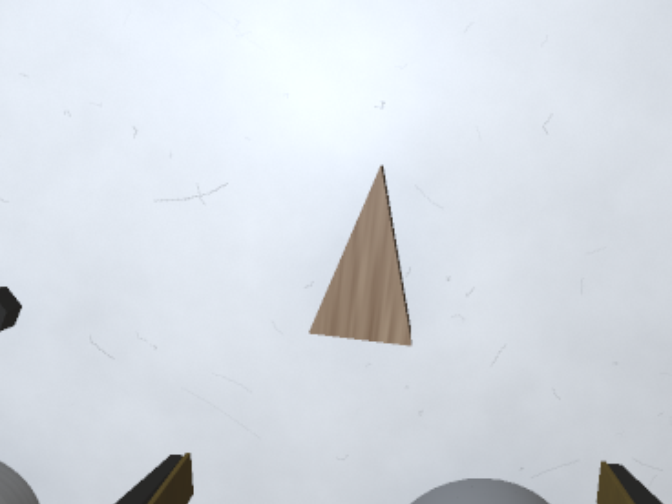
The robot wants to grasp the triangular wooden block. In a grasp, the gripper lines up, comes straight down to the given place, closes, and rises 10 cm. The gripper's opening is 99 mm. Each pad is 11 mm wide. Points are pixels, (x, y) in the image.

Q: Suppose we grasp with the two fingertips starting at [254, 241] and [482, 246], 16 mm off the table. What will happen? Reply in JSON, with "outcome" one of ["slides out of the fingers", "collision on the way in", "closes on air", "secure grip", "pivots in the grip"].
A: {"outcome": "secure grip"}
